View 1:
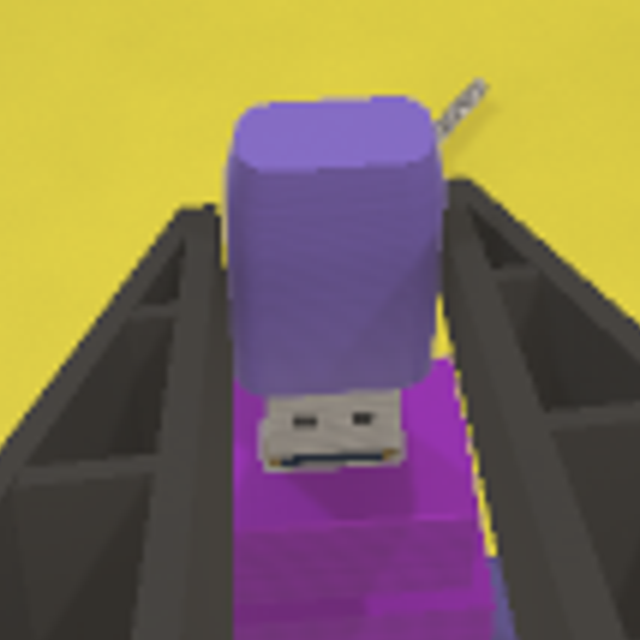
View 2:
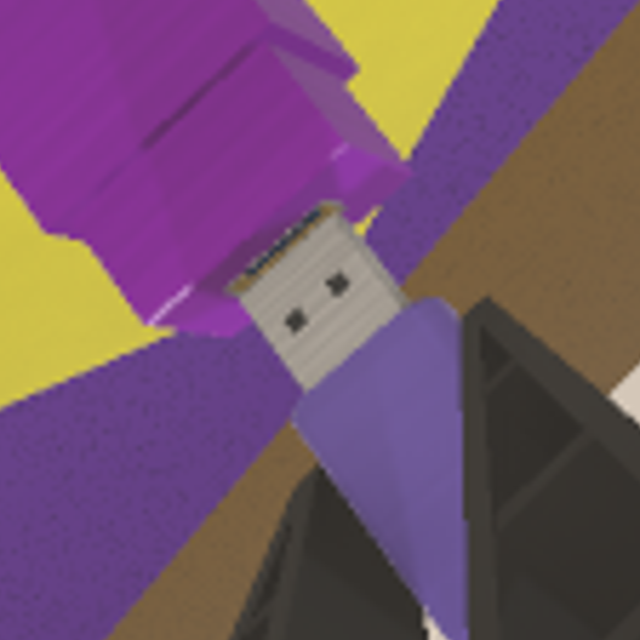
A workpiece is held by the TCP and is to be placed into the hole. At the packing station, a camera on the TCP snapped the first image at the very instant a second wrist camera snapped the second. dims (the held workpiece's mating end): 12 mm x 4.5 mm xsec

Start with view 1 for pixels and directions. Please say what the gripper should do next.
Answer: It's lined up and straight, so slide it straight in.
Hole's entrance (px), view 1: (331, 440)
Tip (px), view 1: (331, 433)
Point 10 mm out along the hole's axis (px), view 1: (331, 378)
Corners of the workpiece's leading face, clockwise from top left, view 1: (266, 417), (393, 409), (398, 450), (269, 459)
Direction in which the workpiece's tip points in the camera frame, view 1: [0.01, 0.73, 0.68]
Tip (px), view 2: (292, 257)
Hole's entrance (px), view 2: (285, 249)
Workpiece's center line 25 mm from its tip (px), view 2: (449, 470)
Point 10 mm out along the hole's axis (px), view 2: (346, 330)
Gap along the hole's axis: 1.1 mm
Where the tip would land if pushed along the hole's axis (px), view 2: (285, 249)
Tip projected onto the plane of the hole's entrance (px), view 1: (331, 440)
